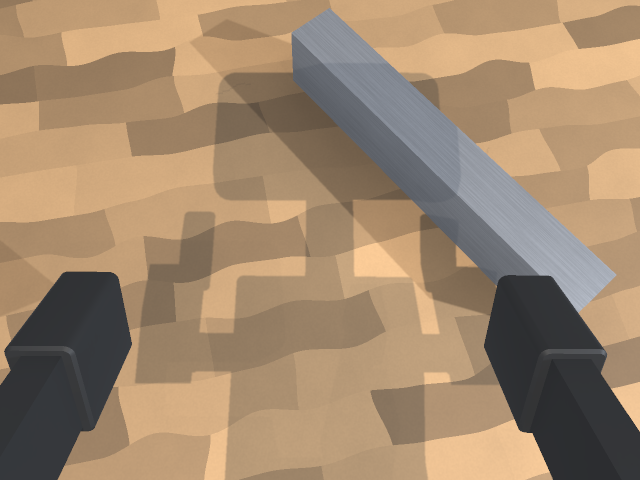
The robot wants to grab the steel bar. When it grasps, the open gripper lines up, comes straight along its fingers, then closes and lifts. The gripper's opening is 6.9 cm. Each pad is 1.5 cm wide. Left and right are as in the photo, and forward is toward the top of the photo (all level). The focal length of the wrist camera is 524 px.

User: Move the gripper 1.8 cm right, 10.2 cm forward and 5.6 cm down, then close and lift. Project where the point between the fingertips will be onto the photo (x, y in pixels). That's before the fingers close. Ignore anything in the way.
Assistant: [362, 66]

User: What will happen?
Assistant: It slips out of the fingers as they lift.
